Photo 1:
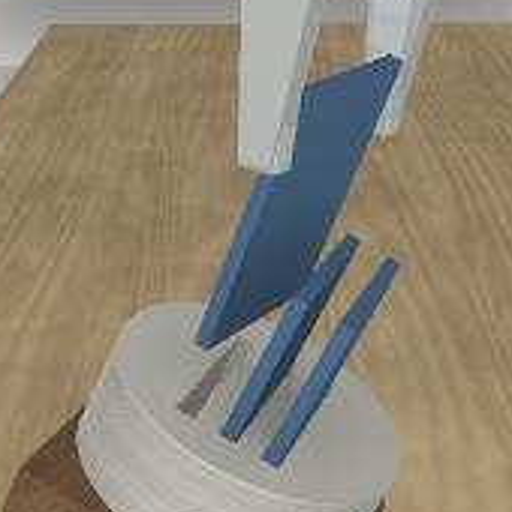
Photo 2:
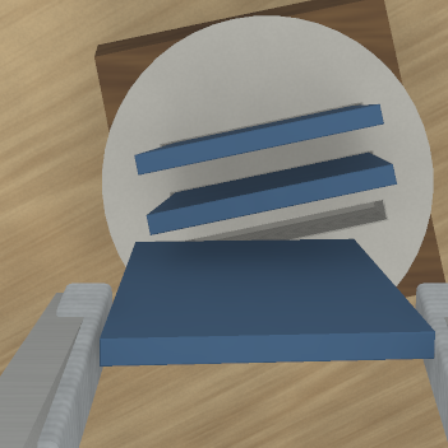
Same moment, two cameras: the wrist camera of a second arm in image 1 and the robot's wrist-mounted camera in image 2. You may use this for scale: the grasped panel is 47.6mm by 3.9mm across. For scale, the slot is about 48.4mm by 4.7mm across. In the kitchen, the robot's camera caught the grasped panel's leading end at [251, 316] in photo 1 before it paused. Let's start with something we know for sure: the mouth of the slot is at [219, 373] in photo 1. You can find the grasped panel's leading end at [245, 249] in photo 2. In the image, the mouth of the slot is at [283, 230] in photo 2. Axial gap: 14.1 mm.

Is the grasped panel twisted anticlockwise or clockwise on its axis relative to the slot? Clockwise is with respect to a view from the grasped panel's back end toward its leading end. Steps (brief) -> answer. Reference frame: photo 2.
Across its leading end, its midline runs from [135, 250] to [353, 247]
Matched to the slot, that would run from [137, 273] to [351, 225]
So it's rolled about 12° clockwise
Final answer: Clockwise

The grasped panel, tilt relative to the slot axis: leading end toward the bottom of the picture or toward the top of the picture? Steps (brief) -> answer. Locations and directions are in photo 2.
Leading end at [245, 249]
50 mm back along its center line: [261, 314]
If it were straight, that would be at [232, 298]
The difference has a component of 16.4 px toward the bottom of the picture
At about 6.29 px/mm, that's 16.4 / 6.29 = 2.6 mm
Its back end leans asin(2.6 / 50) = 3° that way, so its leading end points toward the top of the picture
Final answer: Up

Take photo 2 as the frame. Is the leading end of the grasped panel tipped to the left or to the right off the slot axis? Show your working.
Leading end at [245, 249]
50 mm back along its center line: [261, 314]
If it were straight, that would be at [232, 298]
The difference has a component of 28.6 px to the right
At about 6.22 px/mm, that's 28.6 / 6.22 = 4.6 mm
Its back end leans asin(4.6 / 50) = 5° that way, so its leading end points to the left
Final answer: Left

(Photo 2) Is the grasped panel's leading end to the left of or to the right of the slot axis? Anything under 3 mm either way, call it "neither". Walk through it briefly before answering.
Leading end at [245, 249], slot at [283, 230]
Gap along the axis ≈ 14.1 mm
Pushed straight in, it lands at [248, 239]
Its miss has a component of 35.4 px to the left
Scale that way ≈ 4.27 px/mm
Offset = 35.4 / 4.27 = 8.3 mm
Final answer: Left

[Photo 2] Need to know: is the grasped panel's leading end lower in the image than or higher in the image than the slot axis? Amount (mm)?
Lower, 2.0 mm

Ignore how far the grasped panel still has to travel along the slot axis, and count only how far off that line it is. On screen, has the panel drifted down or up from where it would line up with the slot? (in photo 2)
Down
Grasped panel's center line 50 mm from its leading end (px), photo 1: [322, 142]
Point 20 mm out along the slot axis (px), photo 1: [251, 310]
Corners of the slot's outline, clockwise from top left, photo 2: [180, 241], [382, 200], [386, 219], [184, 261]
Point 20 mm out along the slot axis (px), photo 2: [283, 243]
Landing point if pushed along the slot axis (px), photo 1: [229, 360]
